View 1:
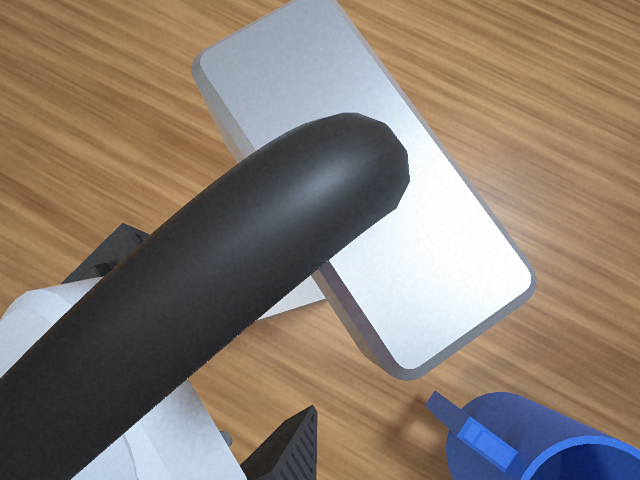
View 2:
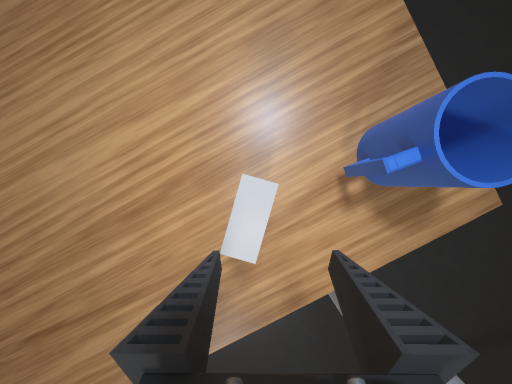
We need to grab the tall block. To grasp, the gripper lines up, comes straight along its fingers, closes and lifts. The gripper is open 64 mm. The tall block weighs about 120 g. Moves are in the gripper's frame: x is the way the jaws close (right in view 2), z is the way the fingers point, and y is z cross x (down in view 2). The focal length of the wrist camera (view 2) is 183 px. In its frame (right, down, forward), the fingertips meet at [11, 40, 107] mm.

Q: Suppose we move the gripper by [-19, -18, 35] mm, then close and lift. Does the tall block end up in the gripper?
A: Yes.
